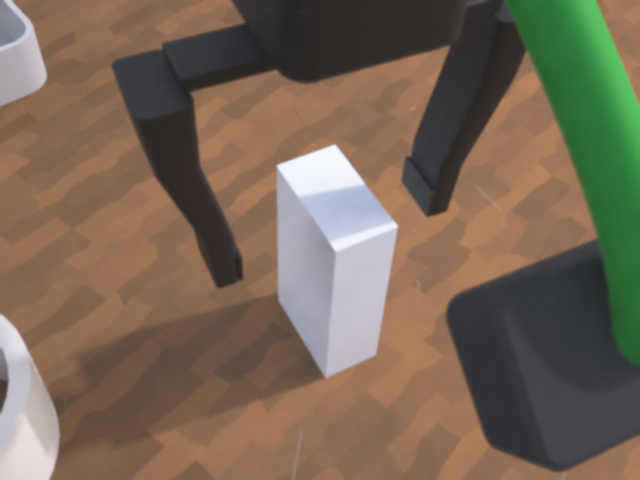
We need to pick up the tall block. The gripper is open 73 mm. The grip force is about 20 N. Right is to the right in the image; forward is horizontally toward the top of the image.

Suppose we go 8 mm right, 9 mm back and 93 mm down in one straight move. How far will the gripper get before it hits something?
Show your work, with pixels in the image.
Path of the gripper's tip: [326, 228] to [336, 376]
Height above the table: 88 mm to -5 mm
After 83 mm, the body of the gripper hits the tall block at [335, 251].
Answer: About 83 mm
